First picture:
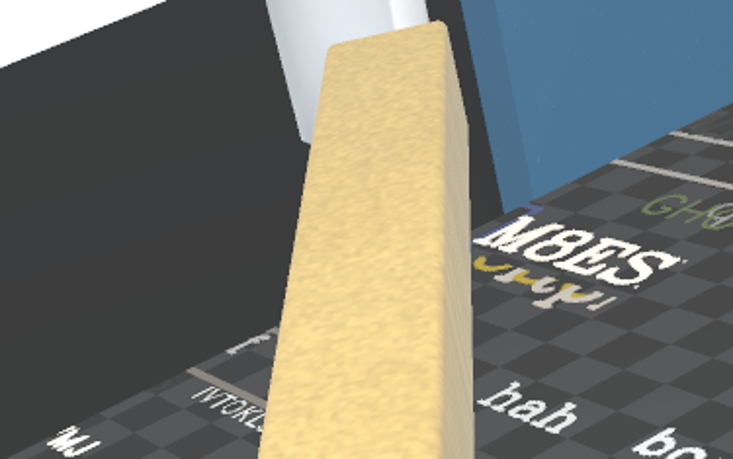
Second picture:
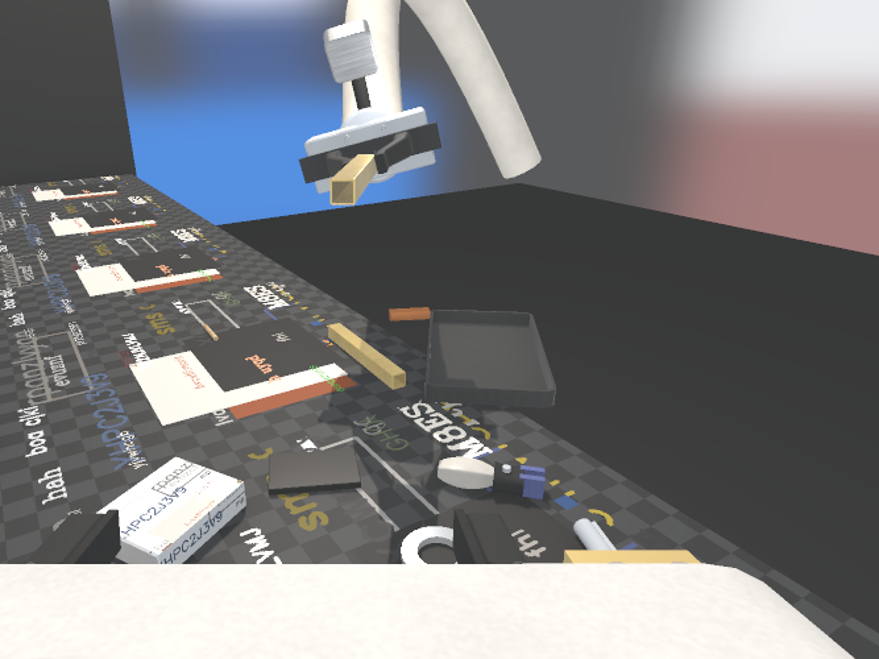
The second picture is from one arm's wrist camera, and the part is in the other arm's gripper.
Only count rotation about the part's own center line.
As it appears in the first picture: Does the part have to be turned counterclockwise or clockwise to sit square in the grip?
clockwise
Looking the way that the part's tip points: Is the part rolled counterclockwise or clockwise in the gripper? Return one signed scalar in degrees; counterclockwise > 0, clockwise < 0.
+14.0
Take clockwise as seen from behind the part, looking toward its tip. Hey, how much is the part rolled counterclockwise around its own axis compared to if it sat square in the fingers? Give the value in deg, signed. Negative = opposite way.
+14.0
